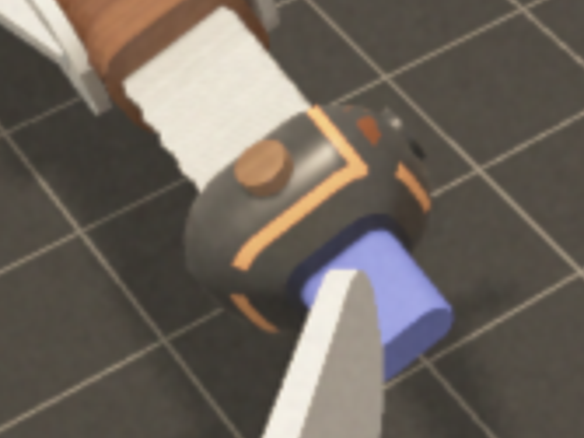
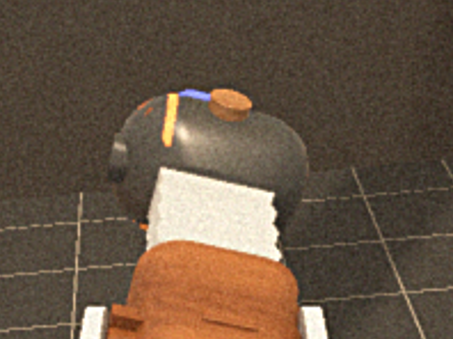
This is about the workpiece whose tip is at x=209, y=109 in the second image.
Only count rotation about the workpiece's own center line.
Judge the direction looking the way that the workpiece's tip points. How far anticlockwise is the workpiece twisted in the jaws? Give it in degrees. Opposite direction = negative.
-14.2
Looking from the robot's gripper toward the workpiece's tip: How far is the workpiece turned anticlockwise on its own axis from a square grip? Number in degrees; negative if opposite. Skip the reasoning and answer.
-14.2
